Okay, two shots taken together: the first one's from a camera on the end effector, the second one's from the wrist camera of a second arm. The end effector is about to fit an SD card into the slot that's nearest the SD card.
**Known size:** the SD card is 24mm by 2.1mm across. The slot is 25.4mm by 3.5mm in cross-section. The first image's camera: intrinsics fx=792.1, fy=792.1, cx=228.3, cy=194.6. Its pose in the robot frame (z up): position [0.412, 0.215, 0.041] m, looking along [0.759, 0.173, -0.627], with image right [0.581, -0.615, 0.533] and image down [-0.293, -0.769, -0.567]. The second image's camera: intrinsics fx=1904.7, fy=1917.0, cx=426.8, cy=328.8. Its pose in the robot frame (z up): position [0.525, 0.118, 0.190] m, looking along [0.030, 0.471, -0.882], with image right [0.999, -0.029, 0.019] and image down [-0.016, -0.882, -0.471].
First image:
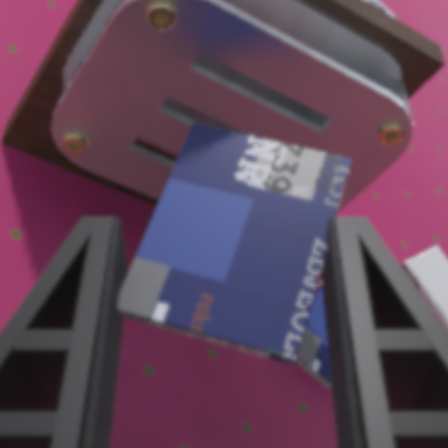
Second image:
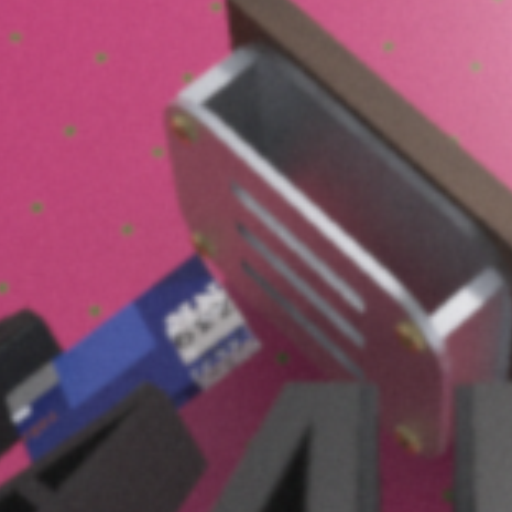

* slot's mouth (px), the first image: [264, 94]
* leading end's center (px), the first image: [270, 143]
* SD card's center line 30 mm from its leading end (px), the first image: [207, 323]
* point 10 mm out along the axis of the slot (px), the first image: [265, 138]
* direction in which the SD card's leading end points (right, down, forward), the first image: [0.30, -0.80, 0.53]
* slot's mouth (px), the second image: [295, 244]
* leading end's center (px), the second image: [227, 297]
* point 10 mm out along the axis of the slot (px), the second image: [238, 291]
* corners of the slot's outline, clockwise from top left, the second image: [230, 177], [362, 299], [362, 313], [232, 192]
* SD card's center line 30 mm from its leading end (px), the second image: [40, 440]
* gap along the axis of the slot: 12 mm
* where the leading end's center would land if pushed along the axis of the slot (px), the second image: [296, 241]
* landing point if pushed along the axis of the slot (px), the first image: [268, 91]

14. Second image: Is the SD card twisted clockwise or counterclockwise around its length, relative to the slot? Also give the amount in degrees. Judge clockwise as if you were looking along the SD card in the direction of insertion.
counterclockwise, 32.2°

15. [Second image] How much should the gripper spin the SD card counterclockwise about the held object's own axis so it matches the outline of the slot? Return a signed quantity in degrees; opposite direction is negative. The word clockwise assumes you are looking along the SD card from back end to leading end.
-32.2

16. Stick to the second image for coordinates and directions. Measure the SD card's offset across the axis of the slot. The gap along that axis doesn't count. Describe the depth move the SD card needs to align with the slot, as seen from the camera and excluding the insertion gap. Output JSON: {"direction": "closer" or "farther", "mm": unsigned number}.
{"direction": "farther", "mm": 1}

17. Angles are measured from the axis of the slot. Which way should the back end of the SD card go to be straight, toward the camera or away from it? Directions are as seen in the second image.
Toward the camera, by 18.9°.

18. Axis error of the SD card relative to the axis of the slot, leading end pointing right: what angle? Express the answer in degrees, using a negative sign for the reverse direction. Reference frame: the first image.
+17.3

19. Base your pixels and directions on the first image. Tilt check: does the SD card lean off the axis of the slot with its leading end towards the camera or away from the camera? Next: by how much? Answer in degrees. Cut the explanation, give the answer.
towards, 7.9°

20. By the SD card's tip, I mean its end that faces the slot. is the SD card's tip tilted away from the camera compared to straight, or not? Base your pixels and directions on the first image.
no
